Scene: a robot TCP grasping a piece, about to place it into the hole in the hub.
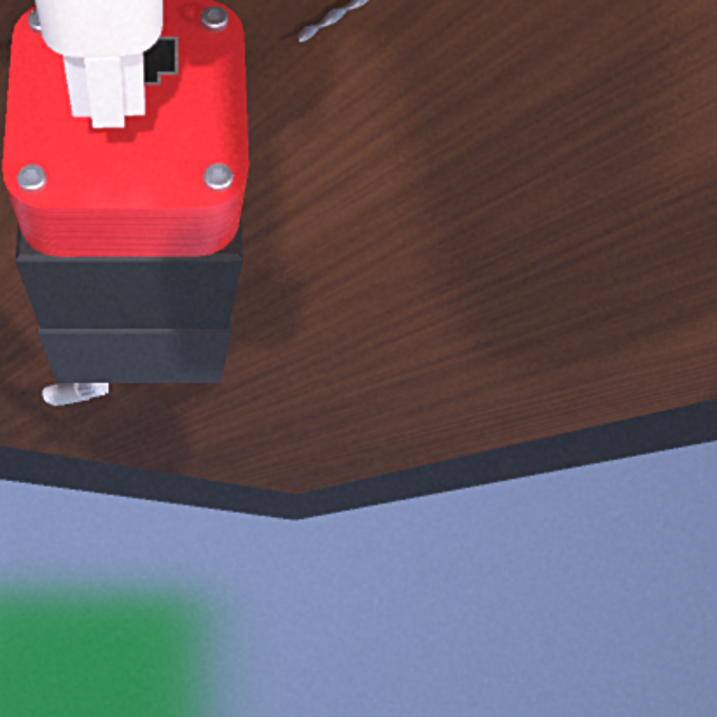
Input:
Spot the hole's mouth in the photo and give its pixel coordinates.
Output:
(141, 55)
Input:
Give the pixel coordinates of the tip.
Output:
(108, 99)
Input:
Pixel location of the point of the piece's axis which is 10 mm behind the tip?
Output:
(104, 53)
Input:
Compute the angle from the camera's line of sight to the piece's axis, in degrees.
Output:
40°
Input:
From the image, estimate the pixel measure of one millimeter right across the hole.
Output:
5.4
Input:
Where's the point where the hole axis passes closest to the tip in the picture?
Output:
(140, 8)
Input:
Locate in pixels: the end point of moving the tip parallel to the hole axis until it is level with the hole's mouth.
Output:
(112, 142)
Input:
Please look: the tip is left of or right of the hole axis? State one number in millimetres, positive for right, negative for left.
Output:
-6
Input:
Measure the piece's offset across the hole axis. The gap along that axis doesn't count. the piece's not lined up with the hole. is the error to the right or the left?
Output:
to the left
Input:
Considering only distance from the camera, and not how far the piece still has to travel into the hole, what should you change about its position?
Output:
Move it farther from the camera
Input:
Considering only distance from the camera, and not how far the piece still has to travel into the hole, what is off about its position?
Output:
It is too close to the camera
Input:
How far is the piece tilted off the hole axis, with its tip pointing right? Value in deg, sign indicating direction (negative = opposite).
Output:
0
